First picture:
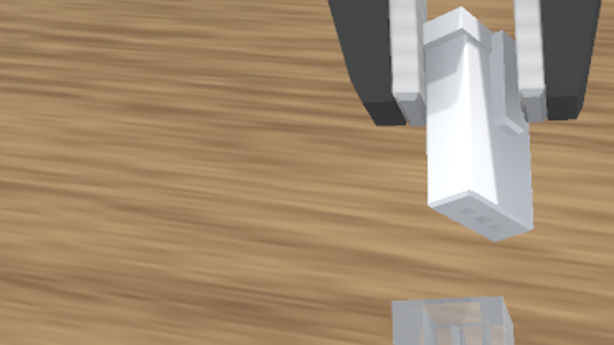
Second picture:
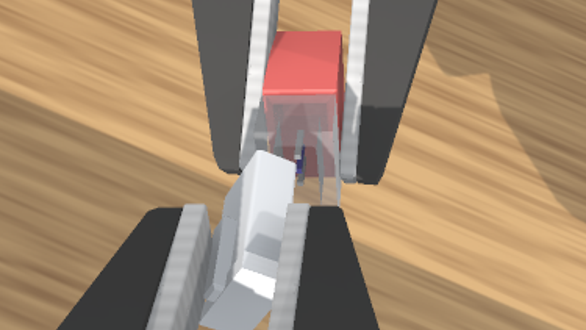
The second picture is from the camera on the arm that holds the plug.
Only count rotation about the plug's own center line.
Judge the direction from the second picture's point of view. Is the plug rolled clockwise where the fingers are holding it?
Yes
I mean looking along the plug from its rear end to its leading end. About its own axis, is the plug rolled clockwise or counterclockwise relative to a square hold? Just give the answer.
Clockwise
